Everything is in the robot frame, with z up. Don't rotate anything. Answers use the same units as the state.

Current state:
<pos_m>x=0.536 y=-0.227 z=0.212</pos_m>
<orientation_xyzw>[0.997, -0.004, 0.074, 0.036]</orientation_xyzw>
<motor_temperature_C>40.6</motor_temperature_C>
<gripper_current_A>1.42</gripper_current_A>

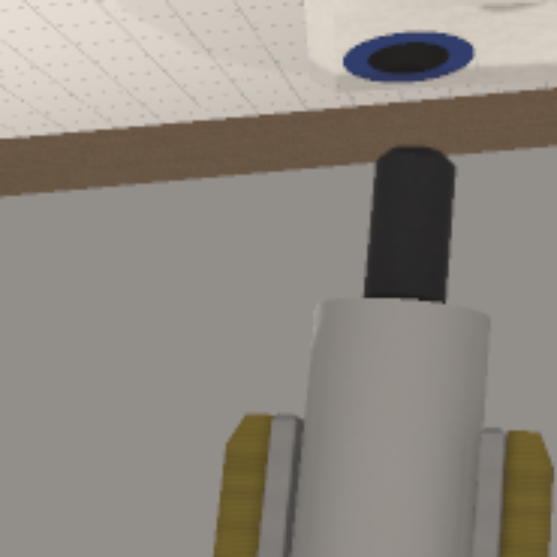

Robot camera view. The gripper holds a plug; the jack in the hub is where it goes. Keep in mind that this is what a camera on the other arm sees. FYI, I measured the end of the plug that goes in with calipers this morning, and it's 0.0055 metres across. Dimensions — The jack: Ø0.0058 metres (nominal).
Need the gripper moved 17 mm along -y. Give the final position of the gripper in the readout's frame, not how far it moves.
x=0.536 y=-0.244 z=0.212
